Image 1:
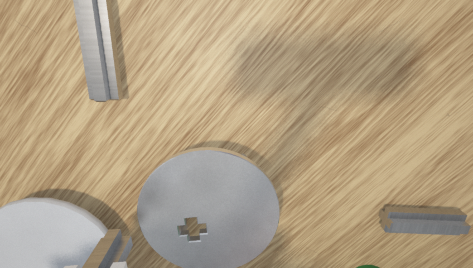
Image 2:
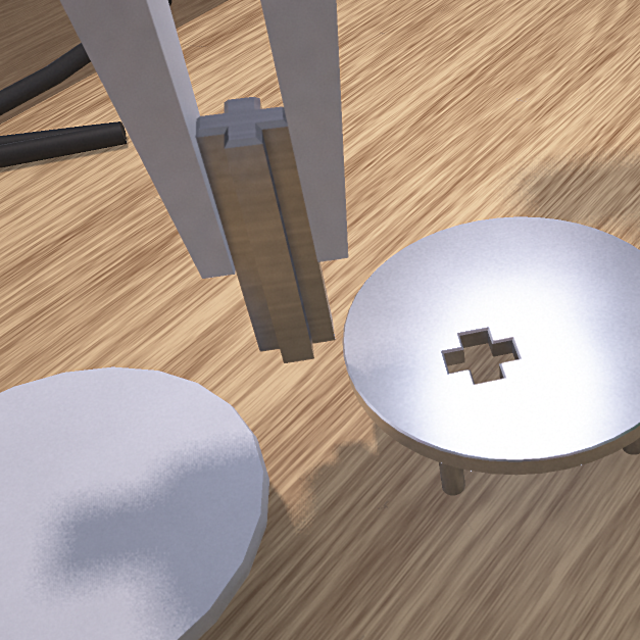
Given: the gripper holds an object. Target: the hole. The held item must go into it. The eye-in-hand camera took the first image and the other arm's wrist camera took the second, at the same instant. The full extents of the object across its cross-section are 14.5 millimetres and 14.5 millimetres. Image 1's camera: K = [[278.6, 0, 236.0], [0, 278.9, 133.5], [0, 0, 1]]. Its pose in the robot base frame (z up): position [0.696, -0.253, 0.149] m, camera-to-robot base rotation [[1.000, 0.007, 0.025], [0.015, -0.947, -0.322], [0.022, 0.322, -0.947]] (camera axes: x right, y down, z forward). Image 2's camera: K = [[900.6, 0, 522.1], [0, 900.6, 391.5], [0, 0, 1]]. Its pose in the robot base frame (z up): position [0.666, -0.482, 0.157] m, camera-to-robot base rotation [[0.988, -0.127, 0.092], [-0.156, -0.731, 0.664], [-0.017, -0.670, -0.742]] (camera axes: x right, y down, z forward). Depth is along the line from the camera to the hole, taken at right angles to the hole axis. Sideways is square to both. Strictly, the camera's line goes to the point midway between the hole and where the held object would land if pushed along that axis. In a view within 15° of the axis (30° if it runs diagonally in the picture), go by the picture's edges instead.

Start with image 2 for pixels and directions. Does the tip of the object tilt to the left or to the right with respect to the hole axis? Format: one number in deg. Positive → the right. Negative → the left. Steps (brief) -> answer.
Tip at (297,339)
30 mm back along its center line: (265,212)
If it were straight, that would be at (262,215)
The difference has a component of 3.0 px to the right
At about 5.91 px/mm, that's 3.0 / 5.91 = 0.5 mm
Its tail end leans asin(0.5 / 30) = 1° that way, so its tip points to the left
Answer: -1

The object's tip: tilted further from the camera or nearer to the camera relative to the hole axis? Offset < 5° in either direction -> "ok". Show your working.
Tip at (297,339)
30 mm back along its center line: (265,212)
If it were straight, that would be at (262,215)
The difference has a component of 2.3 px further from the camera
At about 3.42 px/mm, that's 2.3 / 3.42 = 0.7 mm
Its tail end leans asin(0.7 / 30) = 1° that way, so its tip points nearer to the camera
Answer: ok

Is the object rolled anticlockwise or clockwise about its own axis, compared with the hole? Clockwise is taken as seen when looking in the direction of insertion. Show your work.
Across its tip, its midline runs from (264,344) to (330,334)
Matched to the hole, that would run from (264,344) to (330,333)
So it's rolled about 2° clockwise
Answer: clockwise

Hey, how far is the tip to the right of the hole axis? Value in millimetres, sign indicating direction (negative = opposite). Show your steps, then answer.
Tip at (297,339), hole at (481,355)
Gap along the axis ≈ 9.6 mm
Pushed straight in, it lands at (307,372)
Its miss has a component of 174.4 px to the left
Scale that way ≈ 4.87 px/mm
Offset = 174.4 / 4.87 = 35.8 mm
Answer: -35.8
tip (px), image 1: (117,240)
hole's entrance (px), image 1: (192,230)
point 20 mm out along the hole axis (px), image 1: (187,257)
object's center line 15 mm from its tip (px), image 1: (105,262)
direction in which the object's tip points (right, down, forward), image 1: [-0.04, -0.30, 0.95]
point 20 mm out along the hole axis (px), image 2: (476,282)
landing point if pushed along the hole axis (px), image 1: (124,228)

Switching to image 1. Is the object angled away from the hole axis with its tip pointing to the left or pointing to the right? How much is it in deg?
0°
